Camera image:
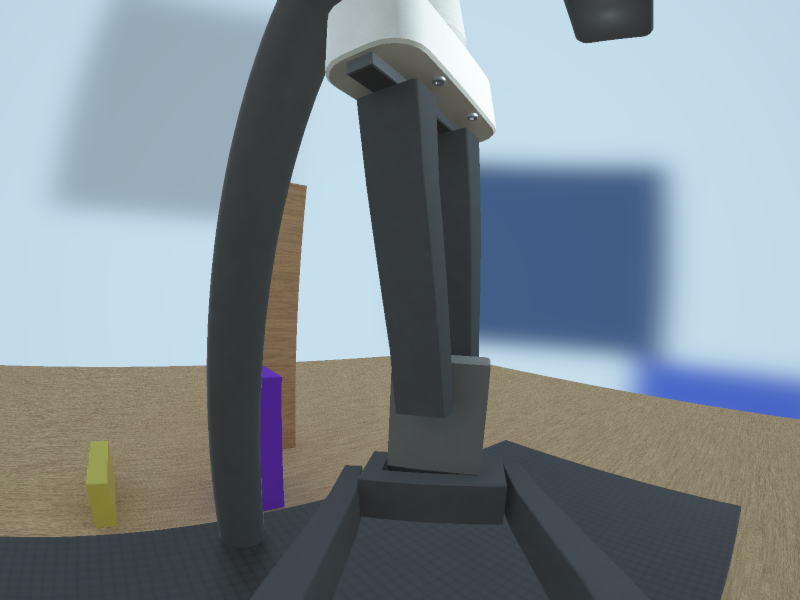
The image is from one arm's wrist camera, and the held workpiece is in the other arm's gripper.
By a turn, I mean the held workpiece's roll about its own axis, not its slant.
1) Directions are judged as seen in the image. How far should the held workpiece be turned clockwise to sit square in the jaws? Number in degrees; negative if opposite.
19
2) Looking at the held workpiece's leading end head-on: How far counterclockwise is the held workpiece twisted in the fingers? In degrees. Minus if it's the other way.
-19
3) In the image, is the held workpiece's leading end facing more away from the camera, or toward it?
Away
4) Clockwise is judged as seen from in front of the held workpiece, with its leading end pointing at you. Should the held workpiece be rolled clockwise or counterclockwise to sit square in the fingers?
Counterclockwise
